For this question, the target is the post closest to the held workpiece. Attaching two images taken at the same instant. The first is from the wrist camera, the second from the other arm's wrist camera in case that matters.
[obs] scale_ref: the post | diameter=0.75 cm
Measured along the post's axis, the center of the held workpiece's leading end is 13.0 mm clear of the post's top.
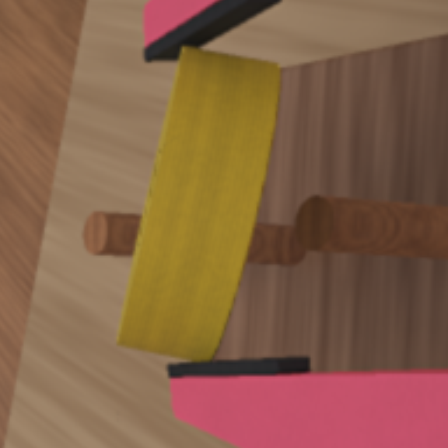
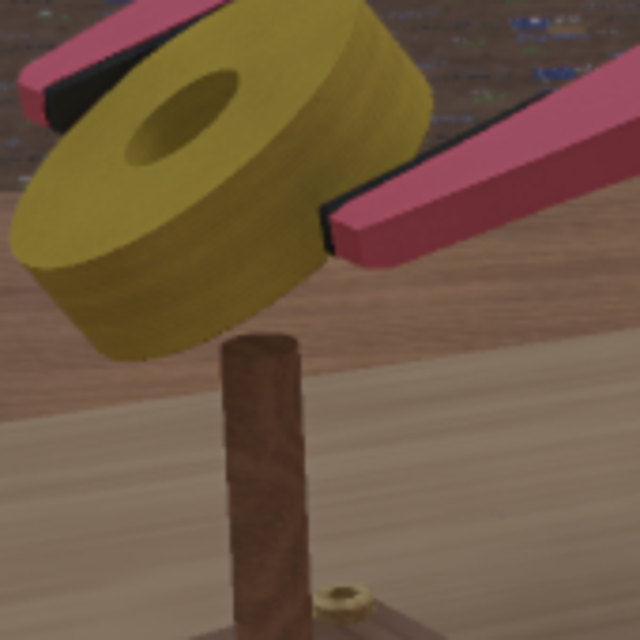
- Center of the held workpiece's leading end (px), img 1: (241, 216)
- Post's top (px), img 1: (314, 223)
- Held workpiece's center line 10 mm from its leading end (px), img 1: (165, 201)
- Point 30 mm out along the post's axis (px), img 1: (128, 209)
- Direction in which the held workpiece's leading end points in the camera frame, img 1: [0.97, 0.21, -0.14]
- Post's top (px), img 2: (259, 345)
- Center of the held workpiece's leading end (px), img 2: (260, 212)
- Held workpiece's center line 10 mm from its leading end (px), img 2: (196, 134)
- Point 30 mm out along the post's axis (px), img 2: (244, 37)
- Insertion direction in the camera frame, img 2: [0.02, 0.96, 0.27]
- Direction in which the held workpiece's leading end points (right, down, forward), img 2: [0.55, 0.73, 0.41]
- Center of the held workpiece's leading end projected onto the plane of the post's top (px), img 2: (266, 343)
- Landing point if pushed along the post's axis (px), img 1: (318, 222)
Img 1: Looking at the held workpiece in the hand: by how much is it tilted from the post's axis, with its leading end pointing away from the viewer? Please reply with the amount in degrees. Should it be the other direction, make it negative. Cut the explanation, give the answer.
-34
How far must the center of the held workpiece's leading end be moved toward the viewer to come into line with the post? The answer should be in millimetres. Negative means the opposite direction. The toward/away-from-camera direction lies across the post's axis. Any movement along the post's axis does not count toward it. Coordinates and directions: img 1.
-0.8
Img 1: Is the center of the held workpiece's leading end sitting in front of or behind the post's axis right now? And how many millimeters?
0.8 mm in front
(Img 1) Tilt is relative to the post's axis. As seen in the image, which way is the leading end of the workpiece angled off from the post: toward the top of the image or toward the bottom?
bottom
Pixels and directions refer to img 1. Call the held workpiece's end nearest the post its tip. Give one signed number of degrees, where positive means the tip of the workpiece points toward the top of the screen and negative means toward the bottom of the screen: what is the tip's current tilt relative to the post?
-7
